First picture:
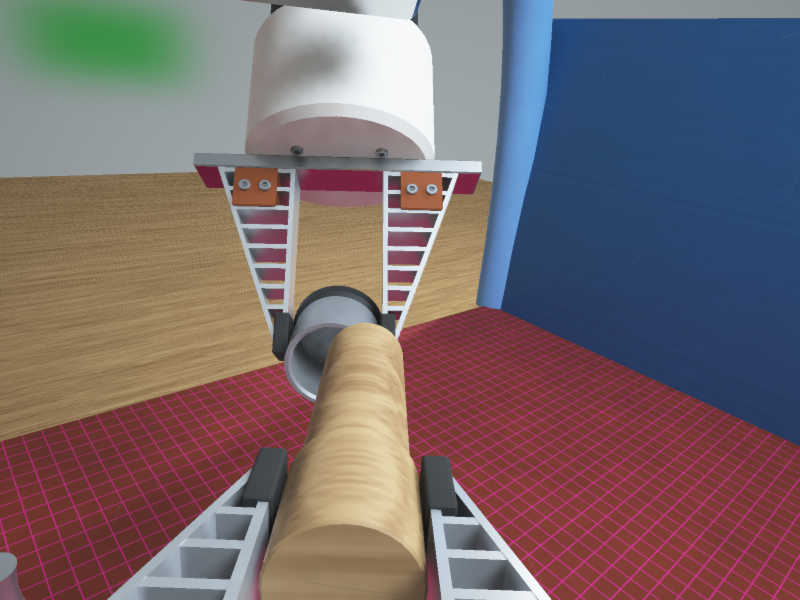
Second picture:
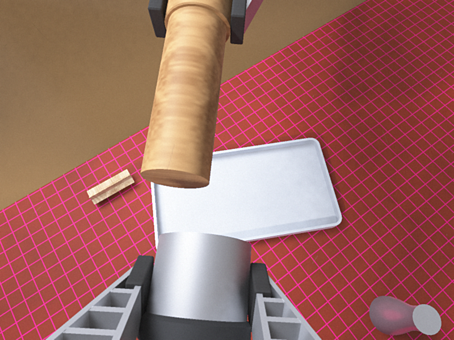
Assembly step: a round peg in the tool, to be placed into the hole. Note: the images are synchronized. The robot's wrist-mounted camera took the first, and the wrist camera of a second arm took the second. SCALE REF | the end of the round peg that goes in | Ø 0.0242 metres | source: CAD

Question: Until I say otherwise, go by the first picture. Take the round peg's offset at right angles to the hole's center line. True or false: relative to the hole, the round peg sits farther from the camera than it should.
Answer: False
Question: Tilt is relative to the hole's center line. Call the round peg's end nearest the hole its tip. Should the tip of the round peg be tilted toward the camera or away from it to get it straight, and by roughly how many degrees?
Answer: Toward the camera, 5.0°
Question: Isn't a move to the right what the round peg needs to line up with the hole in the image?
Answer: No
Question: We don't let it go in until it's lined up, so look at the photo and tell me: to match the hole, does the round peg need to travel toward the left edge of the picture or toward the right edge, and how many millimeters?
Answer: Toward the left edge, 11.0 mm
